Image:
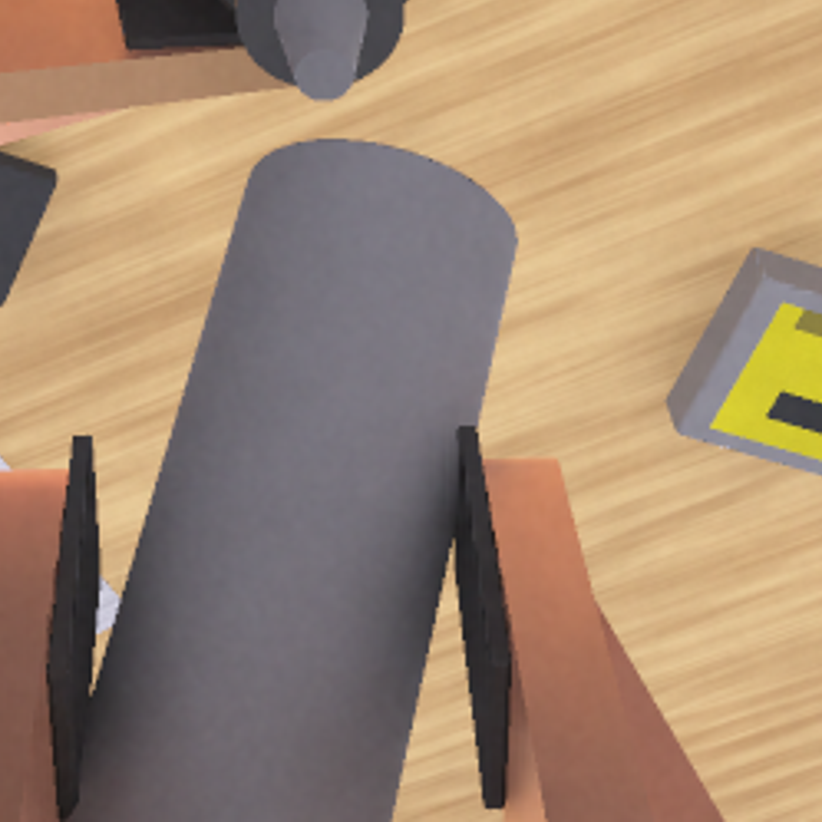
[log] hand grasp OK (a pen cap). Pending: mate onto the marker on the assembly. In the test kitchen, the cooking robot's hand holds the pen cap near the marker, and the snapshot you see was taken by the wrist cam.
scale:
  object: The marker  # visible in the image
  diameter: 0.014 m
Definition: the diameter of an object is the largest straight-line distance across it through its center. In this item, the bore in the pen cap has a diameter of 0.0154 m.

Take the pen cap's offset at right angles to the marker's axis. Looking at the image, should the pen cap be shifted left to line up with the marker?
Yes
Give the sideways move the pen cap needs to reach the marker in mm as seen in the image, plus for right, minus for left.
-3.1 mm
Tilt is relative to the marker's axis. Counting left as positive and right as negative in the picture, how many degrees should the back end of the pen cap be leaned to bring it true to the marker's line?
-18°
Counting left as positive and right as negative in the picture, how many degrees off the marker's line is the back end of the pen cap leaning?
18°
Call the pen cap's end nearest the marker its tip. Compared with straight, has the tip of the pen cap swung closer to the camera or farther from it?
closer
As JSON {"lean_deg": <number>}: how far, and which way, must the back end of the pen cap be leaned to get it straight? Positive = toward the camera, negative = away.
{"lean_deg": 28}
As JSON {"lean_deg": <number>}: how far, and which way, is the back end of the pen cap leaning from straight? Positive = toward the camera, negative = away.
{"lean_deg": -28}
